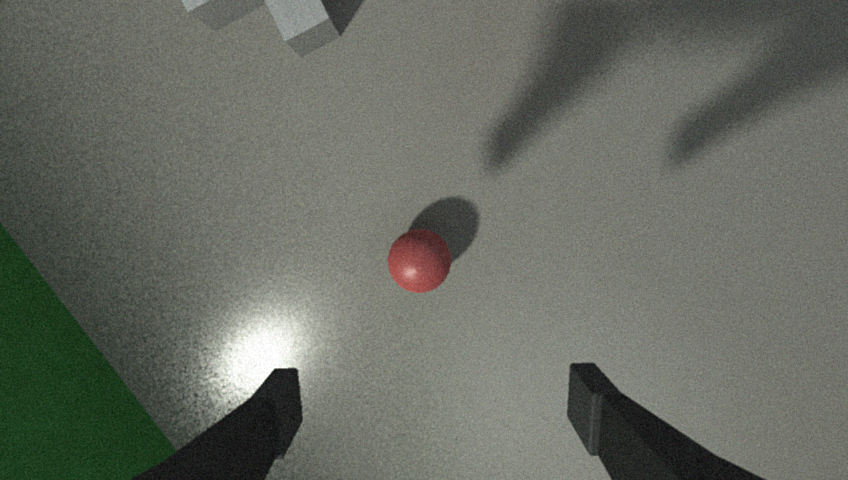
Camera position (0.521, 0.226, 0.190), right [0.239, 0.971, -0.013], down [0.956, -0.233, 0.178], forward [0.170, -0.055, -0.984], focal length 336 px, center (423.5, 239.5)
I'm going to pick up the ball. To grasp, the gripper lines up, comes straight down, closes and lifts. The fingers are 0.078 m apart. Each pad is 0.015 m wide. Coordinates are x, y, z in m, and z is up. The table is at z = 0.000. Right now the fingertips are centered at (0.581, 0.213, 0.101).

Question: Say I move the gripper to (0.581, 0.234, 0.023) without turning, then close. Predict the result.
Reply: A finger hits the ball on the way in.

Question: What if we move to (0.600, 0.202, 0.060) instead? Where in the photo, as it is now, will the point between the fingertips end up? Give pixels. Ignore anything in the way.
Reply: (417, 377)

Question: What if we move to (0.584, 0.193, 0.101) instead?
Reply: (369, 417)

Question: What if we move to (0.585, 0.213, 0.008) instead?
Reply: (432, 296)

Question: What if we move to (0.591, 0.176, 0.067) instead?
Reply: (349, 382)

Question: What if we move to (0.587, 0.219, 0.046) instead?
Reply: (447, 327)

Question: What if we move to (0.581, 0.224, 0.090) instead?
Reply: (467, 364)

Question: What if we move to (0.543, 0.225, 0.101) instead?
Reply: (445, 261)

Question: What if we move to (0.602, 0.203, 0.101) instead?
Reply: (417, 461)
